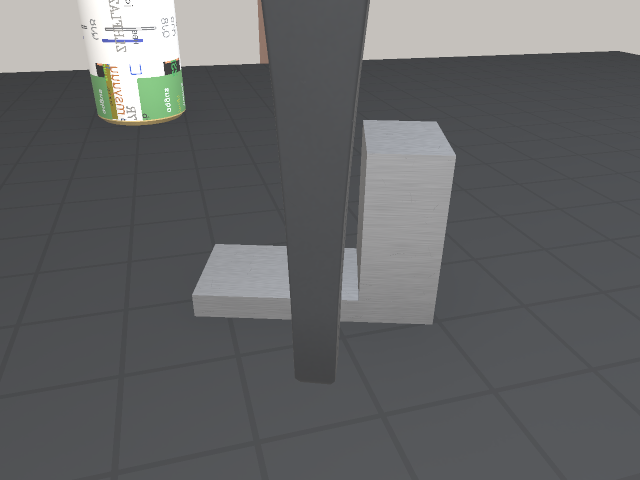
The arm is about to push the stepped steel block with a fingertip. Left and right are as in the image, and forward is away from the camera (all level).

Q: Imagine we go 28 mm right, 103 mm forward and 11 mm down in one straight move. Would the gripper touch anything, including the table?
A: Yes.
